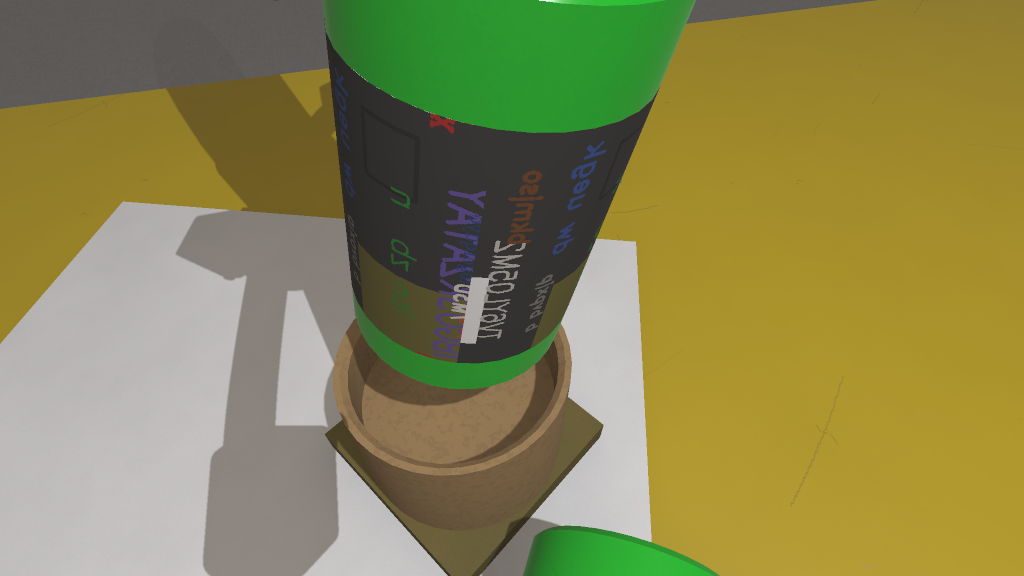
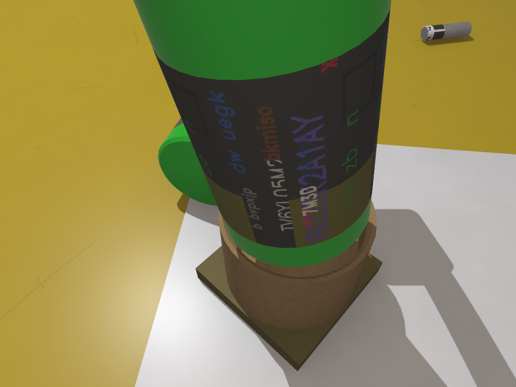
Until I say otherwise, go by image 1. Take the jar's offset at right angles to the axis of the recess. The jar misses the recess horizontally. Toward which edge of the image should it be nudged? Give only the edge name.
left
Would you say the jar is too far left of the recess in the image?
No
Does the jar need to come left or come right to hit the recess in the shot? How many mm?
Left, 4 mm
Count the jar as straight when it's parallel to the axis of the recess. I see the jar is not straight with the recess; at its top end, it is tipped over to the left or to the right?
It is tipped to the right.
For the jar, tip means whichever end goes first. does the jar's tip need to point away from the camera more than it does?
no
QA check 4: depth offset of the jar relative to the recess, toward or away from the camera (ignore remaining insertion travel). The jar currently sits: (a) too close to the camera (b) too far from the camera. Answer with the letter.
b
